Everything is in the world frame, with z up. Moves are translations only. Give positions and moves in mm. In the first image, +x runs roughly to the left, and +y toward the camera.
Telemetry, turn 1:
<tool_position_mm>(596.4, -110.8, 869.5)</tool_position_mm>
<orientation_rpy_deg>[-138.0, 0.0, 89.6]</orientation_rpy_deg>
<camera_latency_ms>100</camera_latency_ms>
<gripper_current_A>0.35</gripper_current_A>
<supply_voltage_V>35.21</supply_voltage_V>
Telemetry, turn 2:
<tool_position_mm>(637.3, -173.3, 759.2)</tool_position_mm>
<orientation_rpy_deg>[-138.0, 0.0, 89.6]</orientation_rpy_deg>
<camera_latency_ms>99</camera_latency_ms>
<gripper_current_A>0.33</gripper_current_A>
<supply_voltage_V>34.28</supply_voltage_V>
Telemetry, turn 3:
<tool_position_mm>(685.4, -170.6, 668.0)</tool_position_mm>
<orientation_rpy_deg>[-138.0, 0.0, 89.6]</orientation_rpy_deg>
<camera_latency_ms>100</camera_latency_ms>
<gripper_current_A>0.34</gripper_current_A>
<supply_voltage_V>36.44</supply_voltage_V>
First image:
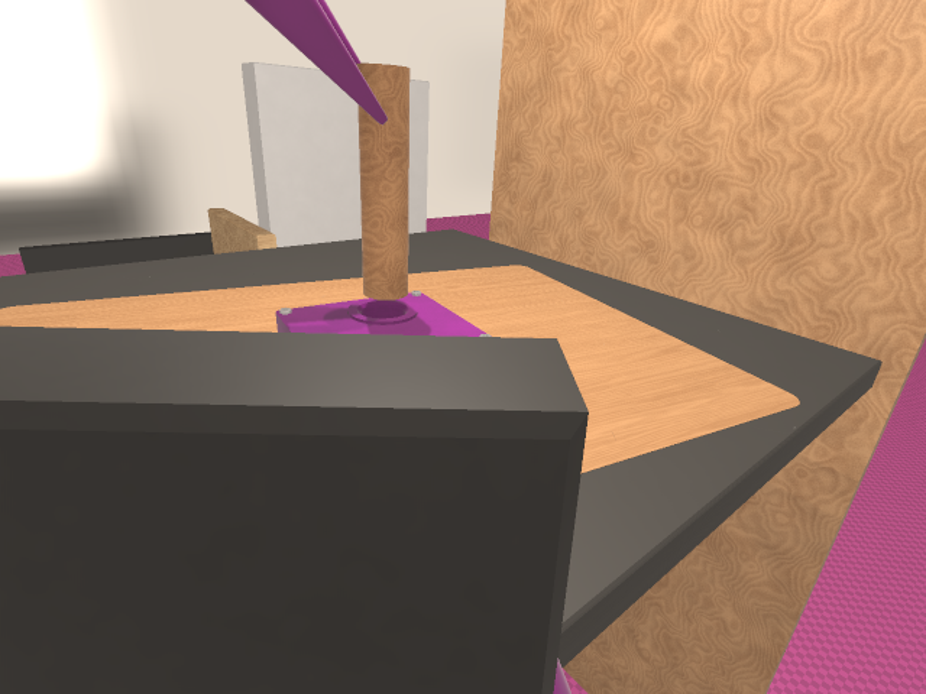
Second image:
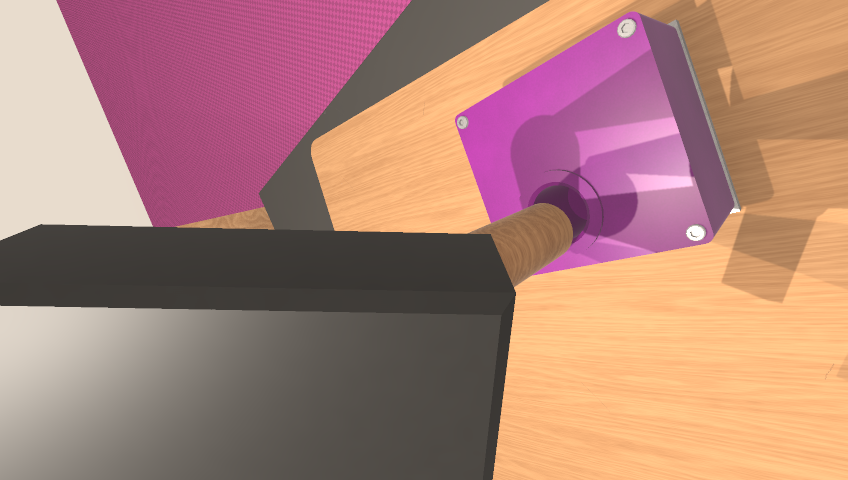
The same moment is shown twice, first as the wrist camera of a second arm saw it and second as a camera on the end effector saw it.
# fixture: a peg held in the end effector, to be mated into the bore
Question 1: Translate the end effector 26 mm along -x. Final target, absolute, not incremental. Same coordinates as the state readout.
(659.4, -170.6, 668.0)
